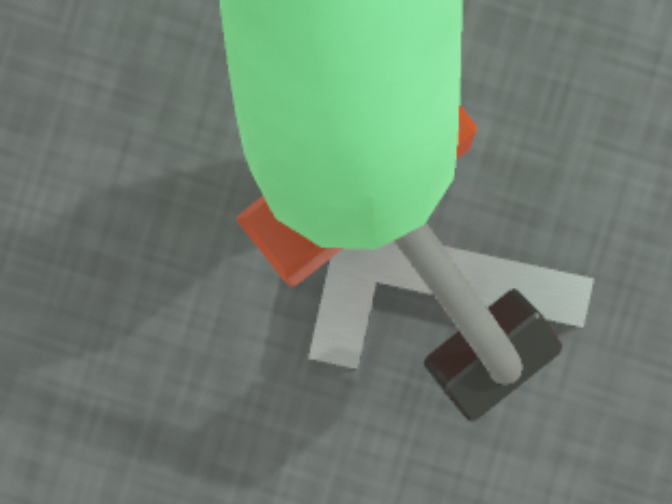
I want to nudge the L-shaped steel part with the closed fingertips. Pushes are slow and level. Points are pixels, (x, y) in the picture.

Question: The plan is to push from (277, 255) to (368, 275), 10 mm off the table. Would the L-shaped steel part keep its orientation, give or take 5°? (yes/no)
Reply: yes
